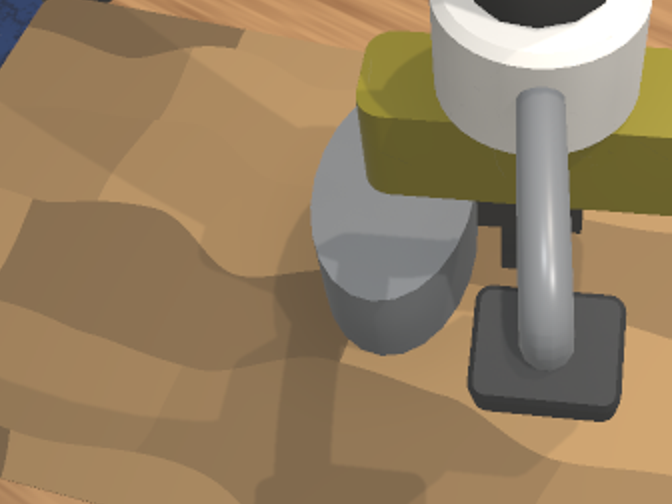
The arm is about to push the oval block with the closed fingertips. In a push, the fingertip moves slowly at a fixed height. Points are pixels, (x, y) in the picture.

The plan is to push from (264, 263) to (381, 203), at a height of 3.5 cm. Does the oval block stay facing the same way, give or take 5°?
Yes
